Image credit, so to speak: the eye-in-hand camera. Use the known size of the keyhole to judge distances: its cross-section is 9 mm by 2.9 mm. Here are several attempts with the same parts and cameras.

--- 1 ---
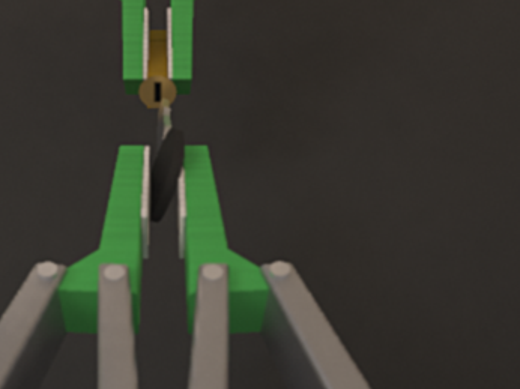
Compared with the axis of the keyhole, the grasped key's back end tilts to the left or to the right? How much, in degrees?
0 deg
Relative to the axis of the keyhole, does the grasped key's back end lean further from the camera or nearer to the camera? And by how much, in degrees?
0 deg
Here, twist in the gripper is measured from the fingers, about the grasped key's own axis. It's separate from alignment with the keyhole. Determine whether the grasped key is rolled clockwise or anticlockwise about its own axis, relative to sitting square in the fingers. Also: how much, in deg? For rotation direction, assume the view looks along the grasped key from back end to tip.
clockwise, 19 deg
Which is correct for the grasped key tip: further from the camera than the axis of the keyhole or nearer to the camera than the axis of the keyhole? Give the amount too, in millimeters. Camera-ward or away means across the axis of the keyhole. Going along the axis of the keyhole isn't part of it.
0 mm
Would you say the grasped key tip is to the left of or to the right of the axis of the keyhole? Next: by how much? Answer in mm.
right, 3 mm
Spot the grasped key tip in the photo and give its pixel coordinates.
(164, 101)
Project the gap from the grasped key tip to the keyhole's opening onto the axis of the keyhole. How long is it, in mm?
7 mm

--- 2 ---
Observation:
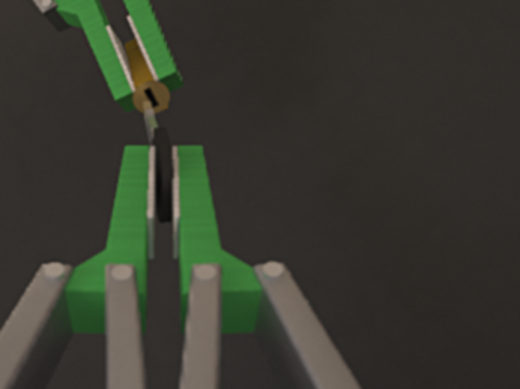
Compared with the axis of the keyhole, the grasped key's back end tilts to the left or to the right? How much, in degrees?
left, 1 deg
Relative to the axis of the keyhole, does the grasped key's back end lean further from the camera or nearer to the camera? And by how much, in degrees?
0 deg
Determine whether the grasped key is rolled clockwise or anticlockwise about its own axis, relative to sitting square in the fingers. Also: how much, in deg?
clockwise, 2 deg
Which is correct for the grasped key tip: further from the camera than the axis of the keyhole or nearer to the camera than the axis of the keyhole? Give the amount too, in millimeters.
nearer, 1 mm
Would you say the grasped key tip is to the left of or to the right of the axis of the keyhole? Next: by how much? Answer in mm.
left, 2 mm
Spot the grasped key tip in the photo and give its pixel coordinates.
(147, 104)
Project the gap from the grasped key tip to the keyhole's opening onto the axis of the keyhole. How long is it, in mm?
6 mm

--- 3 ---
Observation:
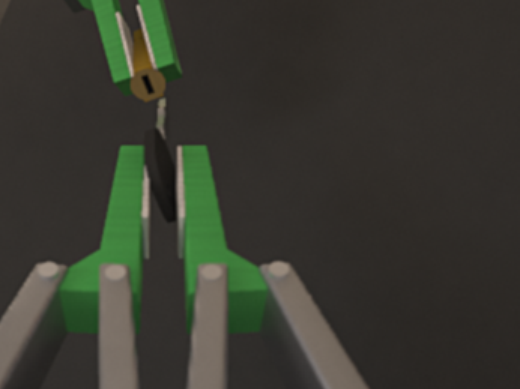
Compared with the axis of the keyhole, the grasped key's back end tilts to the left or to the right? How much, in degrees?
left, 2 deg
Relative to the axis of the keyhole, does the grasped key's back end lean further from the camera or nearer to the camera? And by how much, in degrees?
further, 1 deg
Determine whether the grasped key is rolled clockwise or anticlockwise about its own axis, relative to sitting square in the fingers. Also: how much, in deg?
anticlockwise, 18 deg
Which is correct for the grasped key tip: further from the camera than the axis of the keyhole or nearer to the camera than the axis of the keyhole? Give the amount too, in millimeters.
nearer, 2 mm
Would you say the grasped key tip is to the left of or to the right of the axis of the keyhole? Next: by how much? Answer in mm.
right, 6 mm
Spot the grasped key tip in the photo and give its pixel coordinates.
(163, 101)
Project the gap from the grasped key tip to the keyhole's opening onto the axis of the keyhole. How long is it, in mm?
18 mm

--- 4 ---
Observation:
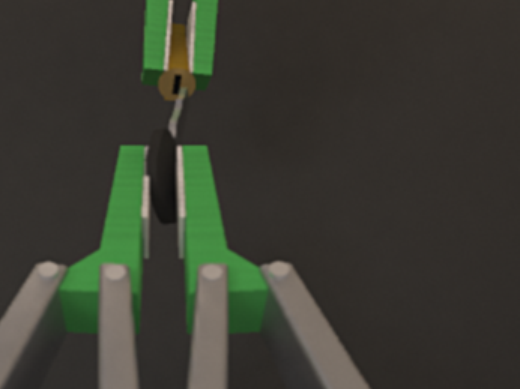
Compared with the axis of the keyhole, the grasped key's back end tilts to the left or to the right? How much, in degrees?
left, 9 deg
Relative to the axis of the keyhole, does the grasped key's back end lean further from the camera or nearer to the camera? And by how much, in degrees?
further, 7 deg
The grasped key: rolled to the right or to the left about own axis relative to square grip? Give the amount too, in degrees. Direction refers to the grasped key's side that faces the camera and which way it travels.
left, 15 deg
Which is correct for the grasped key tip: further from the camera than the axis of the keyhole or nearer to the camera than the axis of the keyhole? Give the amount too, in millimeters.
nearer, 2 mm
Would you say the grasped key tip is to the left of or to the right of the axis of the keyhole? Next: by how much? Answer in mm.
right, 3 mm
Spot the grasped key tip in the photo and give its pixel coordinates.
(184, 90)
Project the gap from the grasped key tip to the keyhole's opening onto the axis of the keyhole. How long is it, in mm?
8 mm
